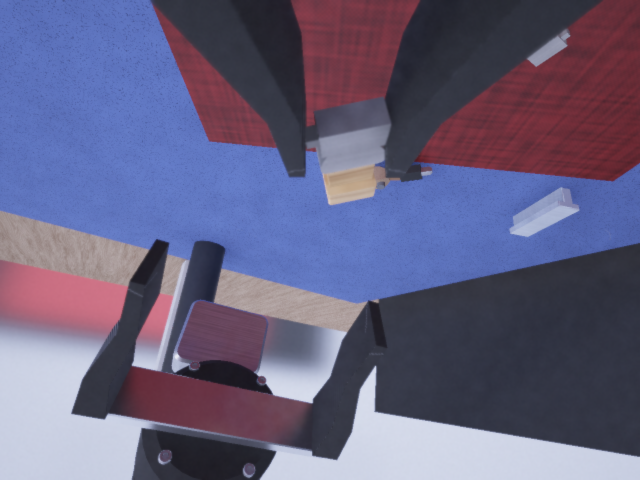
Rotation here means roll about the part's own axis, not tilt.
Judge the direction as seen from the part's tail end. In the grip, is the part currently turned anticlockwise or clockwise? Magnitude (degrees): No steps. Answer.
Anticlockwise, 11 degrees

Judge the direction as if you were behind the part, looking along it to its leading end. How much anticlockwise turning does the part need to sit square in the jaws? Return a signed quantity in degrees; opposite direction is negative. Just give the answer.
-11

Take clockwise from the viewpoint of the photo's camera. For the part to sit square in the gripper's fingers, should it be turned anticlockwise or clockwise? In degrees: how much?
Clockwise, 11 degrees

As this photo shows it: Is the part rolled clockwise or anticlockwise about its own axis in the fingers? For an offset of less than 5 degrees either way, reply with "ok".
Anticlockwise
